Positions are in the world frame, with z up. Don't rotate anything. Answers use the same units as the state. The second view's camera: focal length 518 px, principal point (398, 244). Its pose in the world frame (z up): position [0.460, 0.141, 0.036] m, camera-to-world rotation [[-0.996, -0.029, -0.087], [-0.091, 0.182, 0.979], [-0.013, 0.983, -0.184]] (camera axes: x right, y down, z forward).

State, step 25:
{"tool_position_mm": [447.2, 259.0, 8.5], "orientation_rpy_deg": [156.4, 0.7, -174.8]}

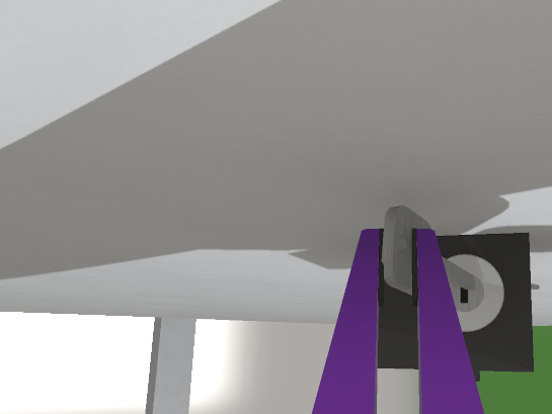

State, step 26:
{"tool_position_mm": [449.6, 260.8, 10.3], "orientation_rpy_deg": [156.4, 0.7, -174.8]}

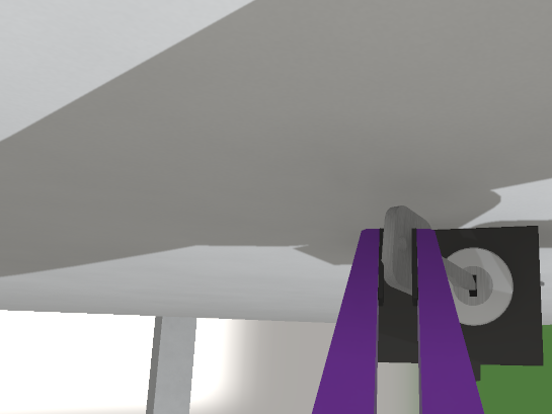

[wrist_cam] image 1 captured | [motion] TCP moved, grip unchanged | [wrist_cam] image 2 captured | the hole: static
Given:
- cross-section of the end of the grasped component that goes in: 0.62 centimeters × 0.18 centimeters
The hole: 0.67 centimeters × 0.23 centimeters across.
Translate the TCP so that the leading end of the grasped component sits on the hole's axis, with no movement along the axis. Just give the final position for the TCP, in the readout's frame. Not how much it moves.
[449.7, 260.8, 9.7]
